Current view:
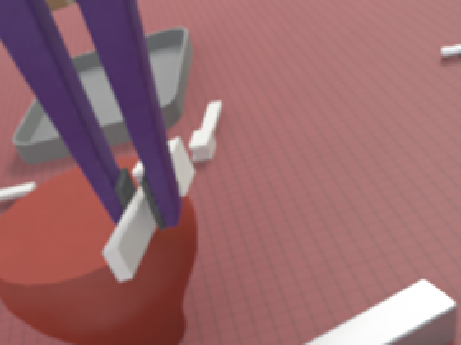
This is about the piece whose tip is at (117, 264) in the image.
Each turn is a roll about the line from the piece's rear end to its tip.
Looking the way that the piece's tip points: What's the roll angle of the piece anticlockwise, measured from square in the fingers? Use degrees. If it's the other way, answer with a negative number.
-9.1
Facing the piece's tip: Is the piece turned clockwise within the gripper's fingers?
no
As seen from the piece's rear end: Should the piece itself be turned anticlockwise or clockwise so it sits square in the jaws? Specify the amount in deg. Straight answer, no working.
anticlockwise, 9.1°
